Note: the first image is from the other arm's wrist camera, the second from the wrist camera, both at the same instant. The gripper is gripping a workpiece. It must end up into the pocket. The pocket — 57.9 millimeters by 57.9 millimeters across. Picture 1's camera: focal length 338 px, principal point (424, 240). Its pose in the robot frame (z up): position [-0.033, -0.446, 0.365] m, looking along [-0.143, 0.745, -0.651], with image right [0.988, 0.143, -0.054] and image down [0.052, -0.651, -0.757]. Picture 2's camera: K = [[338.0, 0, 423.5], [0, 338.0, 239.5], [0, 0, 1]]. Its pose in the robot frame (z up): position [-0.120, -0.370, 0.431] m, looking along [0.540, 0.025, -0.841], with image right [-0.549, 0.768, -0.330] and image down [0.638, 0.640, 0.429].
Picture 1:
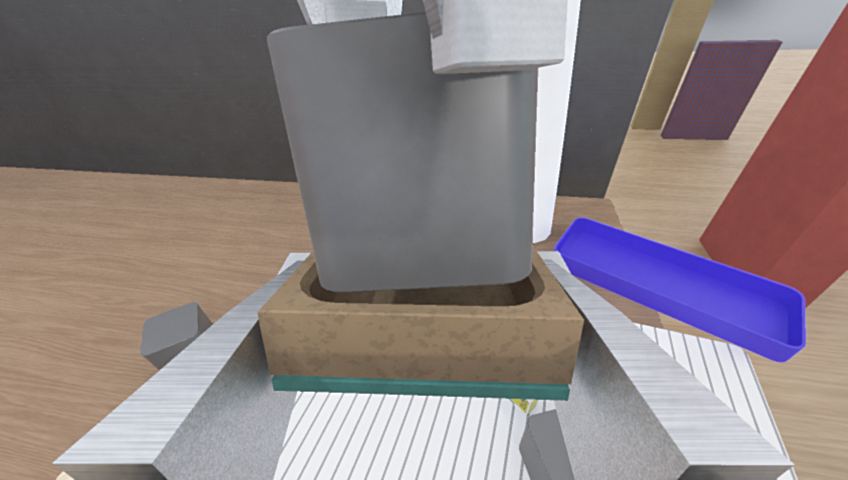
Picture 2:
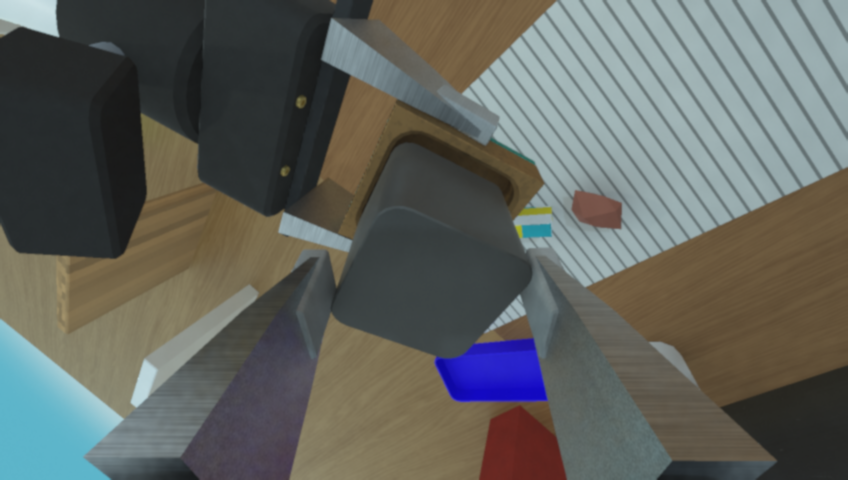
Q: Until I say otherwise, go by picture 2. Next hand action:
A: Swing the workpiece's back end 4.3° away from the camera, pivoting on its leading end. Move the workpiece 2.7 mm right. Then slide it straight in.

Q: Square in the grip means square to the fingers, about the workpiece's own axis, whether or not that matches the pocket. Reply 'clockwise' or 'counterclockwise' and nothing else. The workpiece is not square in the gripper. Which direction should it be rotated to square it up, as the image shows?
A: counterclockwise

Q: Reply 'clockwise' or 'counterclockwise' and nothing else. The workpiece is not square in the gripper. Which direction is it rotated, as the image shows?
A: clockwise

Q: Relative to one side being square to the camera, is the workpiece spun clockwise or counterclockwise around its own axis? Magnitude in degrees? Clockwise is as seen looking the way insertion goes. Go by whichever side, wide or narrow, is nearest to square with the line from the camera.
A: clockwise, 27.2°
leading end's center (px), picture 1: (426, 246)
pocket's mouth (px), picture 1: (424, 250)
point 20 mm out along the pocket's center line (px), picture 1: (424, 186)
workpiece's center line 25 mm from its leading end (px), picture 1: (419, 161)
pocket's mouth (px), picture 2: (434, 210)
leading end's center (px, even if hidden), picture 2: (427, 213)
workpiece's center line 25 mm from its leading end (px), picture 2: (427, 245)
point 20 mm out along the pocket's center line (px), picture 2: (432, 237)
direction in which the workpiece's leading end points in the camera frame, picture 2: [0.01, -0.56, 0.83]
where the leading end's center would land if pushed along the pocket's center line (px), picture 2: (428, 209)
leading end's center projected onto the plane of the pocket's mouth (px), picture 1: (426, 254)

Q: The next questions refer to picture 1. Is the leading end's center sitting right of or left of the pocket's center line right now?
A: right

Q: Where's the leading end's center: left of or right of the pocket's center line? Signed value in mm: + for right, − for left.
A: 0.7
